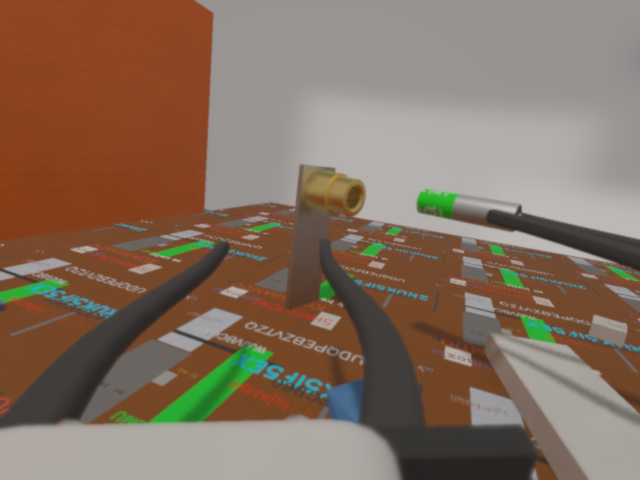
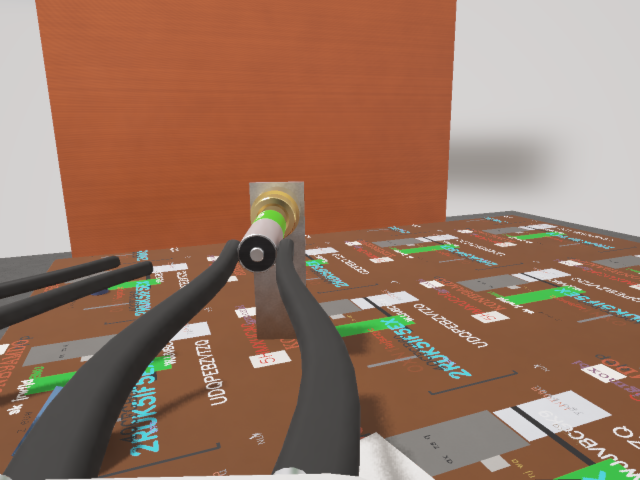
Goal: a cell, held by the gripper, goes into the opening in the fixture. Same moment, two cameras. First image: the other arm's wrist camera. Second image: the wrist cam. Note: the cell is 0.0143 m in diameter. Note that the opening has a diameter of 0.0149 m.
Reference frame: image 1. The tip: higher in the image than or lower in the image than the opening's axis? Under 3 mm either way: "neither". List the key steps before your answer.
Tip at [421, 200], opening at [355, 198]
Gap along the axis ≈ 44.2 mm
Pushed straight in, it lands at [359, 189]
Its miss has a component of 9.2 px toward the top of the picture
Scale that way ≈ 1.56 px/mm
Offset = 9.2 / 1.56 = 5.9 mm
=> Higher

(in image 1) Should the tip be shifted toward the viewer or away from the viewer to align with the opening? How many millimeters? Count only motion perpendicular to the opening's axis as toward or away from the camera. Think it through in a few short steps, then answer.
Tip at [421, 200], opening at [355, 198]
Gap along the axis ≈ 44.2 mm
Pushed straight in, it lands at [359, 189]
Its miss has a component of 2.1 px away from the viewer
Scale that way ≈ 0.88 px/mm
Offset = 2.1 / 0.88 = 2.4 mm
=> 2.4 mm toward

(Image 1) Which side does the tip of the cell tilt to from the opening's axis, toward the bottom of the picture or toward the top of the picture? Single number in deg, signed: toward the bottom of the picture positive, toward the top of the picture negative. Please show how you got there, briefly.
Tip at [421, 200]
30 mm back along its center line: [475, 210]
If it were straight, that would be at [475, 210]
The difference has a component of 0.0 px toward the bottom of the picture
At about 1.96 px/mm, that's 0.0 / 1.96 = 0.0 mm
Its rear end leans asin(0.0 / 30) = 0° that way
=> 0
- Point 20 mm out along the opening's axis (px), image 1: [381, 203]
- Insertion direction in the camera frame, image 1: [-0.74, -0.24, 0.62]
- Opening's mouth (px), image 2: [272, 219]
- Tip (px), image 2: [270, 225]
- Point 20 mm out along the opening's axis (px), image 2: [269, 226]
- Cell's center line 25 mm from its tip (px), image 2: [264, 237]
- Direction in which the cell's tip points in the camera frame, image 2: [-0.01, -0.23, 0.97]
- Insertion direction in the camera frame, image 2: [-0.01, -0.23, 0.97]
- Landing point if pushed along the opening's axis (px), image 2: [277, 209]

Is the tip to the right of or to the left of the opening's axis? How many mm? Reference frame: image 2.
2.9 mm right

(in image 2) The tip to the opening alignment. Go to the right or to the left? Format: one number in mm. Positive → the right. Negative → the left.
-2.9

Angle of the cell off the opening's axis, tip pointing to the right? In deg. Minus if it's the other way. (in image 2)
0

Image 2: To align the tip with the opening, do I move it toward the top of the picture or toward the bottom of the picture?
Down

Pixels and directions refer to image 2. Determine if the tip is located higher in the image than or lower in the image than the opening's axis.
Higher
